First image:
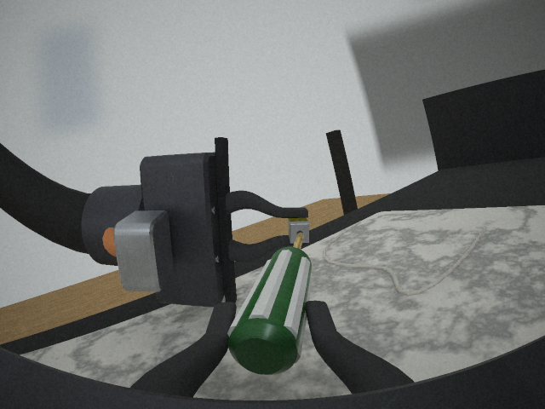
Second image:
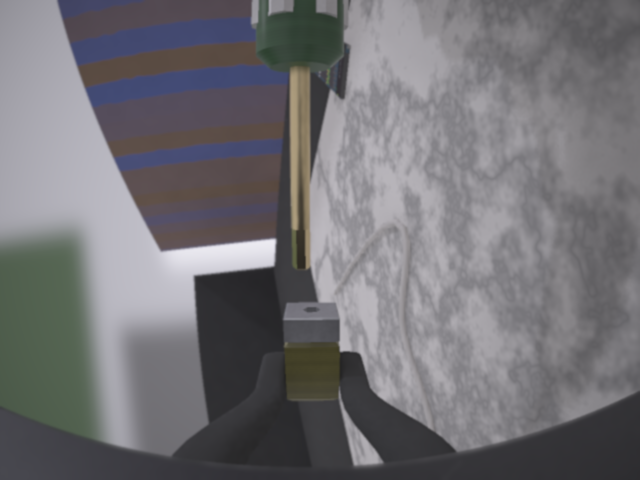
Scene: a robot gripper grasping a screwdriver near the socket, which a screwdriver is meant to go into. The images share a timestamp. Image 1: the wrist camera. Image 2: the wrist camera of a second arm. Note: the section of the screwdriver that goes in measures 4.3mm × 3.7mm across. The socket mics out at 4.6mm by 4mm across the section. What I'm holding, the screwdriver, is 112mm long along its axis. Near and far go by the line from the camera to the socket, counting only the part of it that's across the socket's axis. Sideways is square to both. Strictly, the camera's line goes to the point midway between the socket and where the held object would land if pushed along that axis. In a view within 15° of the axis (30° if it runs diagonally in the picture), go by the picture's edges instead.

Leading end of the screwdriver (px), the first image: (300,235)
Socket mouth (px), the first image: (299,233)
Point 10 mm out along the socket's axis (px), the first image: (301,238)
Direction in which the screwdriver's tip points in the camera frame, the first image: [0.19, -0.19, 0.96]
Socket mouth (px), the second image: (311,309)
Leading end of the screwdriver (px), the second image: (301,267)
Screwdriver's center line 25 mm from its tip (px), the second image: (300,162)
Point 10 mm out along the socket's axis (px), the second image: (311,270)
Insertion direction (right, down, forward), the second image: [0.01, 0.99, 0.12]
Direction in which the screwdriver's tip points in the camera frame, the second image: [0.00, 0.95, 0.32]
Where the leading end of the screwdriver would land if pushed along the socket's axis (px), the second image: (302,310)
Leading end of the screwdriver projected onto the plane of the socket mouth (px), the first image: (298,230)

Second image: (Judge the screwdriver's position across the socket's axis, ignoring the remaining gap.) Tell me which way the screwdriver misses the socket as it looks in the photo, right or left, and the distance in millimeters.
Left, 2.3 millimeters

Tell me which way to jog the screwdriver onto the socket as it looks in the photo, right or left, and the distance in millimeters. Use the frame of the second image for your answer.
Right, 2.3 millimeters

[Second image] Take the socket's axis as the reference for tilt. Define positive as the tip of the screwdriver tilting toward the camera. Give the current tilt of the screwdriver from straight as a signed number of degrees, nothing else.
-12

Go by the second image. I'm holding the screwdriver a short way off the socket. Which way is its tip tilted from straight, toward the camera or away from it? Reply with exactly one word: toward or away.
away

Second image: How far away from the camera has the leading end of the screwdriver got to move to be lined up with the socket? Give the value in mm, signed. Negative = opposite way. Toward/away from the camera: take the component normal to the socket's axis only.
0.6

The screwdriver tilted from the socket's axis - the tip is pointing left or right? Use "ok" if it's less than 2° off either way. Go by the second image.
ok

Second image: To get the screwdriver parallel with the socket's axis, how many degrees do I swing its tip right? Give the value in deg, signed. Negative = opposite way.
0
